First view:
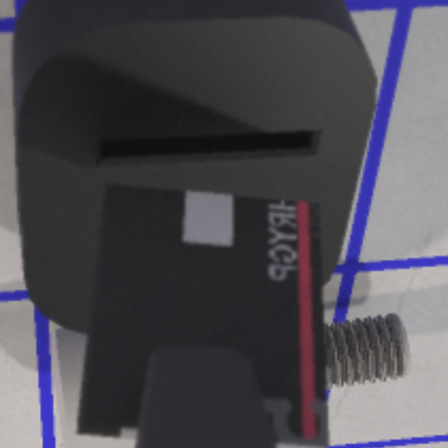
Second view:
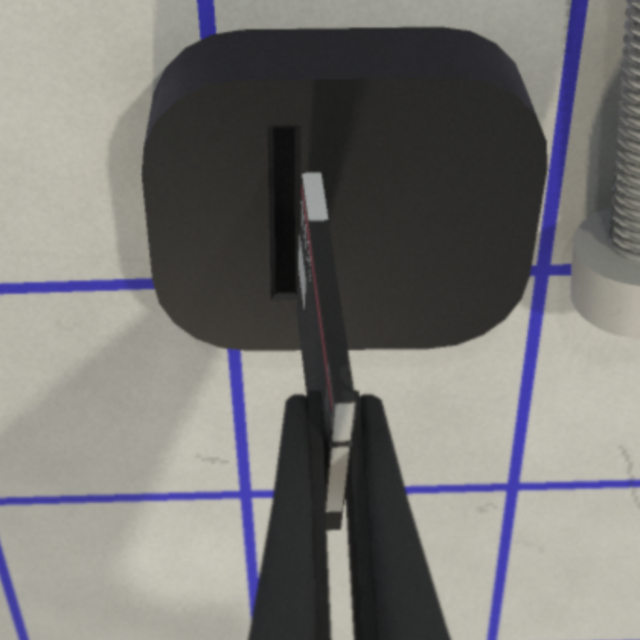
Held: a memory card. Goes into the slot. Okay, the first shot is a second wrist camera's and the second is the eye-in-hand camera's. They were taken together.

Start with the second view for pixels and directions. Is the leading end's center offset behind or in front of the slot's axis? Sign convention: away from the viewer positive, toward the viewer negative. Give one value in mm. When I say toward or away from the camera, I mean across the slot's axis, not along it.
+1
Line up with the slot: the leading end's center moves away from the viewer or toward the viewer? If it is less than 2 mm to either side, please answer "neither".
neither
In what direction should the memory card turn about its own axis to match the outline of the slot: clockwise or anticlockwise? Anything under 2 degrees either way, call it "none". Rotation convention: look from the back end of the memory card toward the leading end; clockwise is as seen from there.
none
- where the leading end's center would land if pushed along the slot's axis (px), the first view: (202, 166)
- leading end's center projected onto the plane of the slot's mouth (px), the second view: (306, 221)
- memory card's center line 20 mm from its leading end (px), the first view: (205, 340)
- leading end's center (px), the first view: (211, 198)
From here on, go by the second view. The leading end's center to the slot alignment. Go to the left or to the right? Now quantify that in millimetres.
left, 3 mm
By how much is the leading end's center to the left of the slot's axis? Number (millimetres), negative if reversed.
-3
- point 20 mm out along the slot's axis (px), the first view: (242, 273)
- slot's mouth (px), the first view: (209, 148)
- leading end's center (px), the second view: (307, 246)
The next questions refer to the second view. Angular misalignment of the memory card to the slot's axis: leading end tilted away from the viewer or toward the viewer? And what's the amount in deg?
toward, 11 degrees
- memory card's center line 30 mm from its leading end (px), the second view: (335, 455)
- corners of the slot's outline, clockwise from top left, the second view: (272, 130), (295, 129), (295, 296), (275, 296)
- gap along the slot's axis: 6 mm
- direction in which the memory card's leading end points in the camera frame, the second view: [-0.07, -0.76, 0.64]
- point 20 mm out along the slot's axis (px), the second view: (286, 318)
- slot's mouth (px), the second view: (284, 218)
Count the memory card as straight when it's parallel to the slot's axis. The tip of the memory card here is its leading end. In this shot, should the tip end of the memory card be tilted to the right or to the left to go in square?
It should be tilted to the right.
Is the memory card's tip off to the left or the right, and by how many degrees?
The left, 4°
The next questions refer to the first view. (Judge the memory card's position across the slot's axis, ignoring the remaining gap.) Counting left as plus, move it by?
-1 mm
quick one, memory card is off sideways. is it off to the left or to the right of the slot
to the left
